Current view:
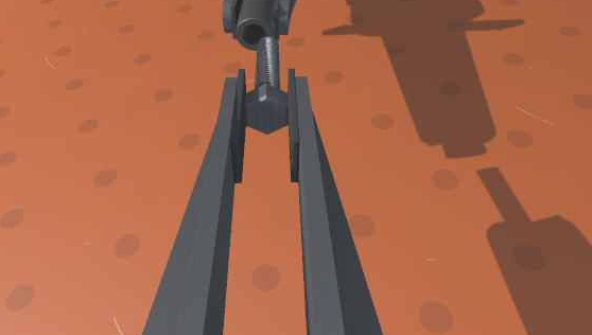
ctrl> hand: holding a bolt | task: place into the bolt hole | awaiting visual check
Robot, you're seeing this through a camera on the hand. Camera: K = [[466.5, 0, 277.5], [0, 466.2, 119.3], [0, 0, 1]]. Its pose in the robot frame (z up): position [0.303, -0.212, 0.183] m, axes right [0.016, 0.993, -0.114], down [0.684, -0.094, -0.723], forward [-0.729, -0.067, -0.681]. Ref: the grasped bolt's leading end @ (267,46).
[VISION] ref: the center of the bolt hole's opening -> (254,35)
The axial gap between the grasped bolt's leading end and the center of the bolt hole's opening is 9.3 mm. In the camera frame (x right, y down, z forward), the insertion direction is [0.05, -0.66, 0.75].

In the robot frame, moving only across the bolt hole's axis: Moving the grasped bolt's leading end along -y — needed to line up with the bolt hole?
Yes
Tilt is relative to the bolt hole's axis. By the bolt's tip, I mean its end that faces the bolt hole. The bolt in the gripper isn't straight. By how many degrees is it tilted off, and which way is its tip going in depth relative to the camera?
4°, tip away from the camera
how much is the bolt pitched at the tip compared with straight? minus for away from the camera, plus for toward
-4°
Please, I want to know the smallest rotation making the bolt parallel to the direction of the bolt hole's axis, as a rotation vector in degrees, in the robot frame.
[0, 3, -4]
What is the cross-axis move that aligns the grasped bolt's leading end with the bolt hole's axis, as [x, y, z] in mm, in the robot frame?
[-0.3, -5.8, -0.6]
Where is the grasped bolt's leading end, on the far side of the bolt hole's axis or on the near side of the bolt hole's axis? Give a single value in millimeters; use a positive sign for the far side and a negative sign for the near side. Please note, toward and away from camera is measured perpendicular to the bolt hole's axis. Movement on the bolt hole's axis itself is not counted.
-2.1
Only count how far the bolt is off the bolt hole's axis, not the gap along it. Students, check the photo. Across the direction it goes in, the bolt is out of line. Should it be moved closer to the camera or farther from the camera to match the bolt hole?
Farther
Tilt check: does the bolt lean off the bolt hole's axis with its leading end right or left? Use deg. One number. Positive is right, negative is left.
-3
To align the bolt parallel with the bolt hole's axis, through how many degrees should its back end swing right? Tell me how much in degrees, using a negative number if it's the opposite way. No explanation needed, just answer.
-3
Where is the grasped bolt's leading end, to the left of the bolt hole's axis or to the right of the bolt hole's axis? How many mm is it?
Right, 5.4 mm
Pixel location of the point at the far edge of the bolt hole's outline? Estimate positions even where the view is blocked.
(253,45)
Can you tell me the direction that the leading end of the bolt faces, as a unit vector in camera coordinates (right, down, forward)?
[-0.01, -0.61, 0.79]
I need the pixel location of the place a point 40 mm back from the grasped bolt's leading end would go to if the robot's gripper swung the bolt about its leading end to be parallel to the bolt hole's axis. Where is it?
(259,120)
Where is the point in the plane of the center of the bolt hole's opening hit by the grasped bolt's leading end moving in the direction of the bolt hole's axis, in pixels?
(269,32)
